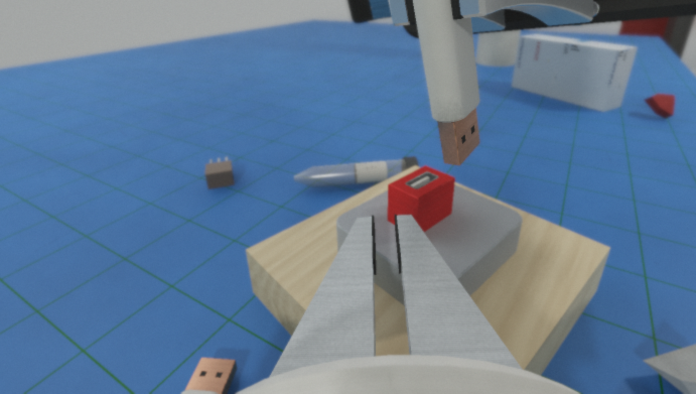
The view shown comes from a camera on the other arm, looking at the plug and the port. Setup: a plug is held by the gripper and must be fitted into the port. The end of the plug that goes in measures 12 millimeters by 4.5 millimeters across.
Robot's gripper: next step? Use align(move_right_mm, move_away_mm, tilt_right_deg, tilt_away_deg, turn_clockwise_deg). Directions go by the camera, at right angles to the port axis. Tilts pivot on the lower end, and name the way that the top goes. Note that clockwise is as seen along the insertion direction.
align(-11.3, 33.5, 12, 4, 8)
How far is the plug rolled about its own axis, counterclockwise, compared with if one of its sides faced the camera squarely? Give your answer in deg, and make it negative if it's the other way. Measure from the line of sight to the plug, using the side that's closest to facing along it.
-29.1
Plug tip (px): [462, 153]
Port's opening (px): [422, 180]
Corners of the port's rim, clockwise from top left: [406, 183], [427, 172], [437, 176], [416, 188]
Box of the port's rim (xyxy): [406, 172, 437, 188]
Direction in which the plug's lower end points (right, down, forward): [0.23, 0.88, 0.42]
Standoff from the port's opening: 27.6 mm
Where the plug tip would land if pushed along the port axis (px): [453, 240]
